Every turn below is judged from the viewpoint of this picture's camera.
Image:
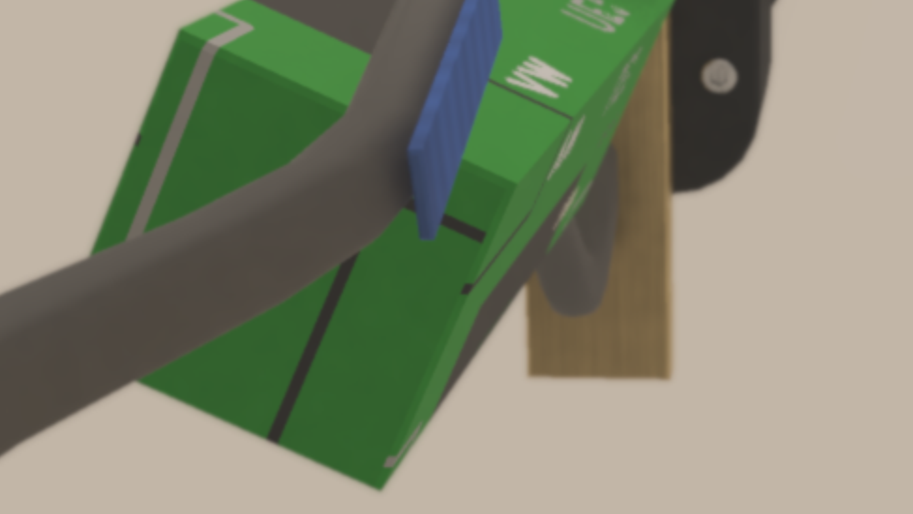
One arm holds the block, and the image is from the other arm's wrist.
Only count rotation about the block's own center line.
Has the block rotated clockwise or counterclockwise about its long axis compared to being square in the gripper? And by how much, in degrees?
24° clockwise
